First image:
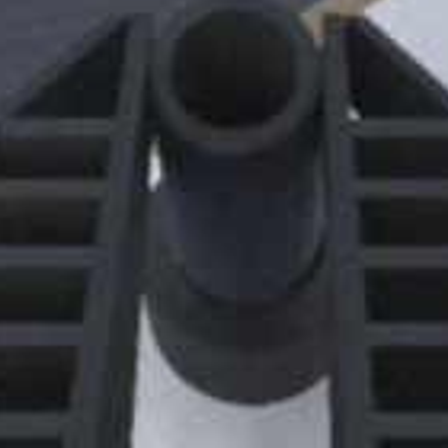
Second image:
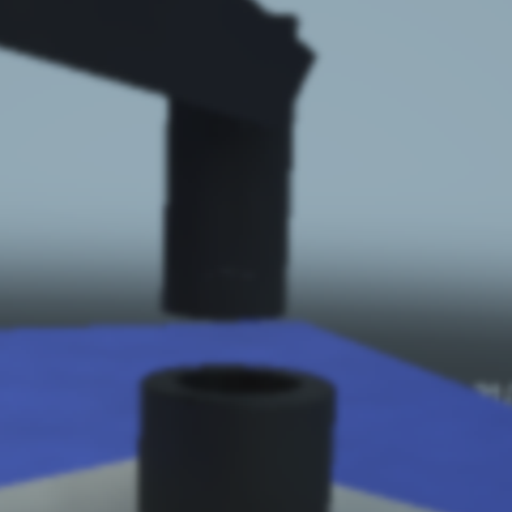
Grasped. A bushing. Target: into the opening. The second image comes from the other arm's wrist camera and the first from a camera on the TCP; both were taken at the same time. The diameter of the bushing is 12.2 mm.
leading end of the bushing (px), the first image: [245, 226]
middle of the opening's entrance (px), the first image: [249, 239]
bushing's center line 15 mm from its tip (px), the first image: [239, 148]
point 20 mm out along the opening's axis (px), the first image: [242, 138]
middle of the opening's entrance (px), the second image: [238, 381]
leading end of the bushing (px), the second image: [223, 311]
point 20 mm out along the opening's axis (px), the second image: [246, 174]
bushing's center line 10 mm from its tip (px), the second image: [227, 207]
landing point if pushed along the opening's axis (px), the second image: [221, 381]
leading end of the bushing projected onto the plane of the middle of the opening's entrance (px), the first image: [247, 258]
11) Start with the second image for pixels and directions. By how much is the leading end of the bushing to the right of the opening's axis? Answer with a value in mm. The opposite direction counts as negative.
-1.7
